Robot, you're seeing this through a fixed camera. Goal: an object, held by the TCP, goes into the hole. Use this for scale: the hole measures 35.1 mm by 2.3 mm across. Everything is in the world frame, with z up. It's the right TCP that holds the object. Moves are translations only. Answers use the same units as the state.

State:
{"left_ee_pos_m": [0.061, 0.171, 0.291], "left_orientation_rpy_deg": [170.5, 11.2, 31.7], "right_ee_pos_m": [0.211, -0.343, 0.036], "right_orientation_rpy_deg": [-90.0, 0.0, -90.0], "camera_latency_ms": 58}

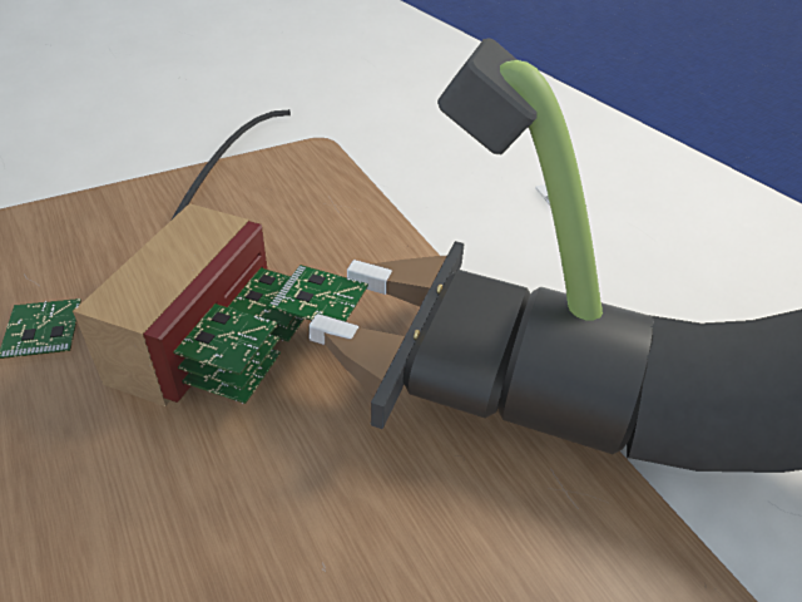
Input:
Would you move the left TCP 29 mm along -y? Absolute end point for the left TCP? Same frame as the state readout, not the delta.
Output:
[0.061, 0.142, 0.291]
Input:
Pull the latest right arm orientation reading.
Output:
[-90.0, 0.0, -90.0]
